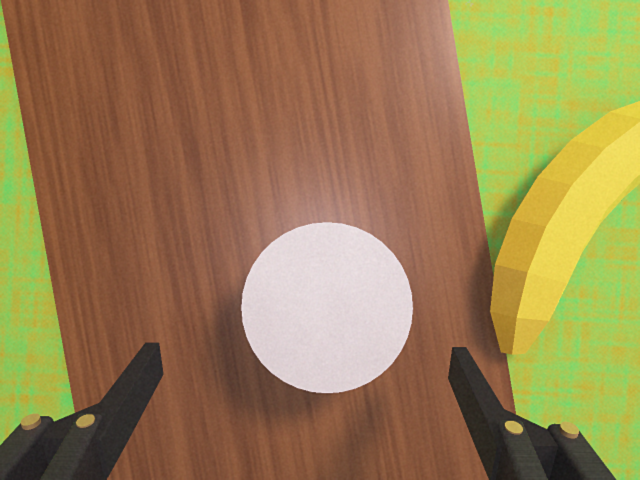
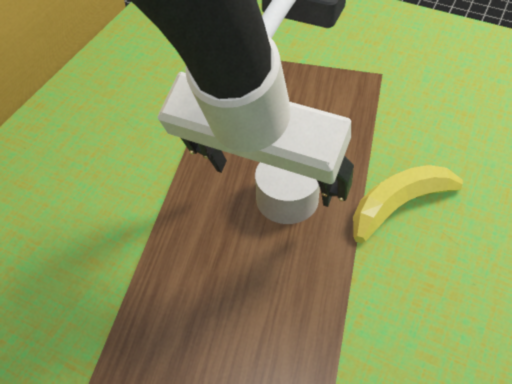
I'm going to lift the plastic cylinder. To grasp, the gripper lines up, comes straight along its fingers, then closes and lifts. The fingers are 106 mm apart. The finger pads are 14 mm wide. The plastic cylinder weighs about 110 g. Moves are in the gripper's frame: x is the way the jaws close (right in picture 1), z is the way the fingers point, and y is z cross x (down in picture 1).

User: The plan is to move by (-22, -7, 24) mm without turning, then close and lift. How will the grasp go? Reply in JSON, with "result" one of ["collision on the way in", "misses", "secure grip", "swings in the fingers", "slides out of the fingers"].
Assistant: {"result": "collision on the way in"}
